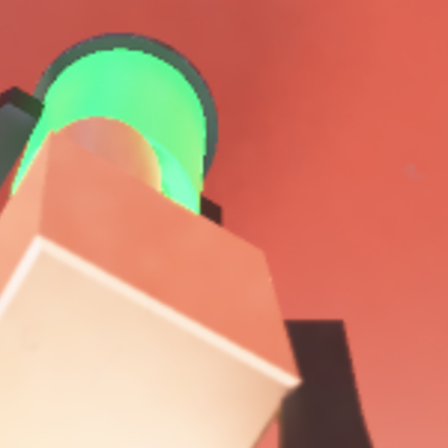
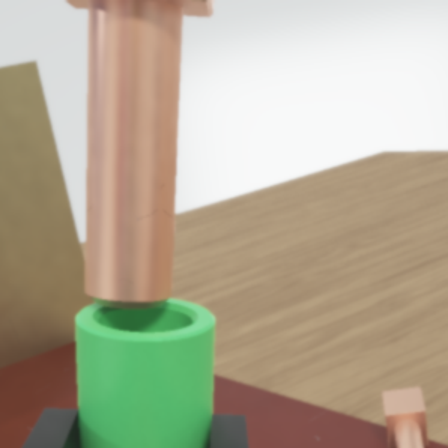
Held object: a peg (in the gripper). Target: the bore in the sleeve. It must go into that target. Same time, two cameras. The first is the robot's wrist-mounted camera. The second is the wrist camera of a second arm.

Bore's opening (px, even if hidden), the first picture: [103, 217]
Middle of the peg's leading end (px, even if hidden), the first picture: [98, 174]
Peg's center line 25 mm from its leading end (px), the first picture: [97, 243]
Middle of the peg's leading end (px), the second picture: [128, 302]
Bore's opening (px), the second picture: [145, 315]
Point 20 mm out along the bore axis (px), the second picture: [145, 168]
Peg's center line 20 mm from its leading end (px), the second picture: [132, 156]
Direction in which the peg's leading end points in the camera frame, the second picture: [-0.06, 0.95, 0.32]
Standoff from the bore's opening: 0.7 mm
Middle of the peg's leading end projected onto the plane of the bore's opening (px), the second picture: [128, 306]
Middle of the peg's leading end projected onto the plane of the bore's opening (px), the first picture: [99, 171]
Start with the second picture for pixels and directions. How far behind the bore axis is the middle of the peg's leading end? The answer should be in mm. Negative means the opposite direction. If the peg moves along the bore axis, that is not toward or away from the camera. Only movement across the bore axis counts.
4.2
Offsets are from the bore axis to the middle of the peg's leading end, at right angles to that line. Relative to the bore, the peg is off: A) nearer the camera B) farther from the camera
B
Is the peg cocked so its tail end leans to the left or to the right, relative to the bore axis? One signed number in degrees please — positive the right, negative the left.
2
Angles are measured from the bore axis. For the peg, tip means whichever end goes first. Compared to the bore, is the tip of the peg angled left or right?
Left.
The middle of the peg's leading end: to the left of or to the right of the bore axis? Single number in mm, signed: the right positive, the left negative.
-2.4
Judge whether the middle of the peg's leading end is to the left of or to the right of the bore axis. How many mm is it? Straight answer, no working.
2.4 mm left
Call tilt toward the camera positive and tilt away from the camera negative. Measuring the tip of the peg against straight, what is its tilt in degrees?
+6°
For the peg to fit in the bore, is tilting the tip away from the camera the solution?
Yes
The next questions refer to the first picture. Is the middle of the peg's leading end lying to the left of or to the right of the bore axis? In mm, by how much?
1.5 mm left
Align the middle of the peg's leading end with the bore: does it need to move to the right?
Yes
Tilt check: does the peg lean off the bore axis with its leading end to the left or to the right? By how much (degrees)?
3 degrees left
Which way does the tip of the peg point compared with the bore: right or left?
Left
